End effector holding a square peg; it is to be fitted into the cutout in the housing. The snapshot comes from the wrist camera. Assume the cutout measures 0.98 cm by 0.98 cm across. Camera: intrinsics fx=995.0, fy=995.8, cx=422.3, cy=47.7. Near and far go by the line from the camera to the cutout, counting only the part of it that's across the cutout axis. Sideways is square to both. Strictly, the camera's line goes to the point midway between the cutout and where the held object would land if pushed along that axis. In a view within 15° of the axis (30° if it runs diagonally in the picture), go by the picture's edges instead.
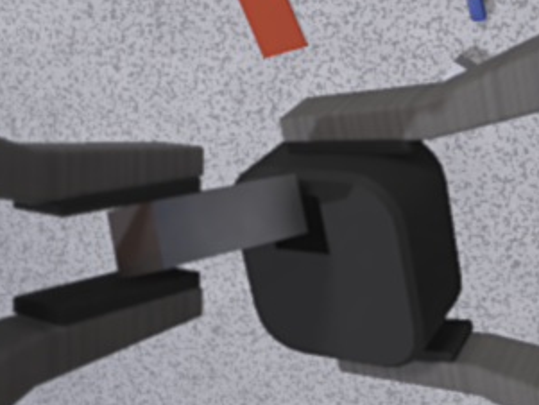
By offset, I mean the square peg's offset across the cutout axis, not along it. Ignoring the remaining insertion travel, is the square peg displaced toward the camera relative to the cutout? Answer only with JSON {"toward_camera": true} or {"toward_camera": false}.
{"toward_camera": true}
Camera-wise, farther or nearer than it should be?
Nearer
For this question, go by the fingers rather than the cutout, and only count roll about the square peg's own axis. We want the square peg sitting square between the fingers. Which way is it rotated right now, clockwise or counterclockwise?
Right now it's rotated counterclockwise, by 16.4°.
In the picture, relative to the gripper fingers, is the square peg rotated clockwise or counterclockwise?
It's rotated counterclockwise.
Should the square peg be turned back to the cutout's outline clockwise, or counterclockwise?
clockwise
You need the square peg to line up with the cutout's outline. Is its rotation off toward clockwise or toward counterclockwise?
It's off toward counterclockwise.
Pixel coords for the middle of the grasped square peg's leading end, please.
[279, 207]
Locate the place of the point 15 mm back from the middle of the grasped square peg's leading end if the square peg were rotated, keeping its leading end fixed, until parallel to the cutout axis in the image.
[219, 260]
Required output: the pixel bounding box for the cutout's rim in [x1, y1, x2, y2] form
[263, 192, 329, 254]
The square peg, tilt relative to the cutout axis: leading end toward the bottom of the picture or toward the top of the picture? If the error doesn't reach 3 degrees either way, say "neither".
Down
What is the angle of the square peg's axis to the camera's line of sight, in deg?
42.5 degrees
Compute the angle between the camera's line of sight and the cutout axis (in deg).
44.5 degrees
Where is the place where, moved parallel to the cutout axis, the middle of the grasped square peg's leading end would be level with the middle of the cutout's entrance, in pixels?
[294, 195]
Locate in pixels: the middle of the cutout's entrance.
[296, 223]
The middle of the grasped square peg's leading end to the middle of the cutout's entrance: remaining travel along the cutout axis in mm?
4 mm
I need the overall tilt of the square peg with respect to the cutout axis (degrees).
20.2 degrees
